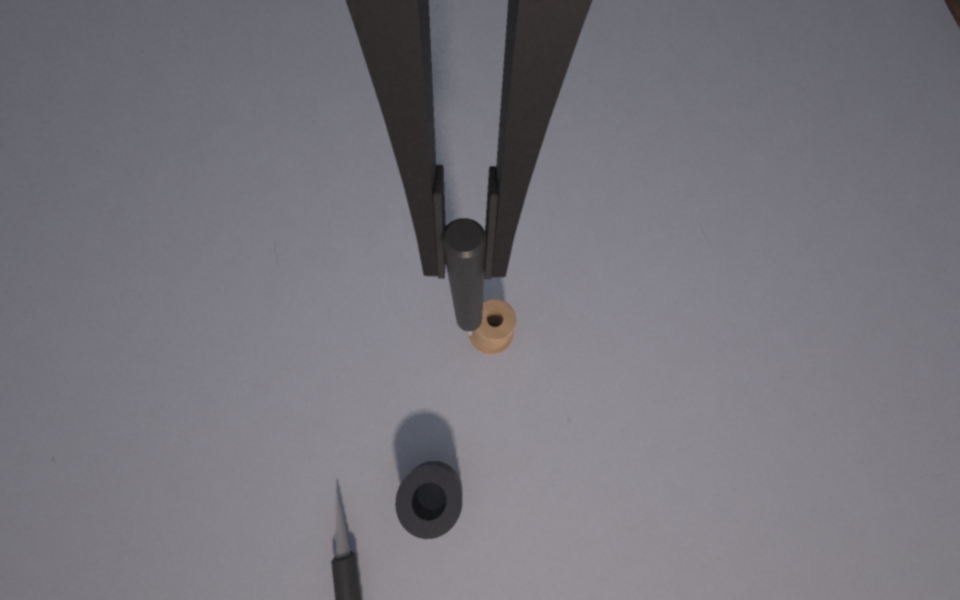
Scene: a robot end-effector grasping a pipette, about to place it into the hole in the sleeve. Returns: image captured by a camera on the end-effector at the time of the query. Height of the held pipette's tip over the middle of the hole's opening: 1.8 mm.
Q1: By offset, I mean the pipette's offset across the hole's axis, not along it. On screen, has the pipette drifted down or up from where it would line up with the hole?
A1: Down
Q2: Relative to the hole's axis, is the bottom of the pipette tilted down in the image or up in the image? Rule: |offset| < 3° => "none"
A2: none
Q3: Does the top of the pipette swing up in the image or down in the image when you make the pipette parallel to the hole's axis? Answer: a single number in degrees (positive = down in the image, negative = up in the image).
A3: 1
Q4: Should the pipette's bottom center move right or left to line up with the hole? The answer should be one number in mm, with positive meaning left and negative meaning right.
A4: -11.2
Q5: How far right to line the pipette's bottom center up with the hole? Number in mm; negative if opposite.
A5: 11.2
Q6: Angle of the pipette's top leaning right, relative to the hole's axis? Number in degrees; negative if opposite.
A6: -2
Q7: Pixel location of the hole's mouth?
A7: (494,319)
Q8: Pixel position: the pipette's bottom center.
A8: (470,334)
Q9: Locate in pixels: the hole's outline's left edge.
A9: (486,318)
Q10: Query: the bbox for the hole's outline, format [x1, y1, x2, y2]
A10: [486, 310, 503, 327]
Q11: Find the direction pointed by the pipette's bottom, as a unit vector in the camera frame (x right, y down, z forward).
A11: [-0.01, 0.31, 0.95]
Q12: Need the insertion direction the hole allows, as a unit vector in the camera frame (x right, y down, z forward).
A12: [-0.04, 0.29, 0.96]
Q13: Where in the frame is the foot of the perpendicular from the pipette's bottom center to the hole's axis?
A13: (495,318)
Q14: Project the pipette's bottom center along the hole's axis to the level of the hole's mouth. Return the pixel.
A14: (470,335)
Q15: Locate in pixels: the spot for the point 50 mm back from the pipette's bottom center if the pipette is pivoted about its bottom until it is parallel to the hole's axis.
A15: (472,301)
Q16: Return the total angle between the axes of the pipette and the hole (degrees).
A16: 2°
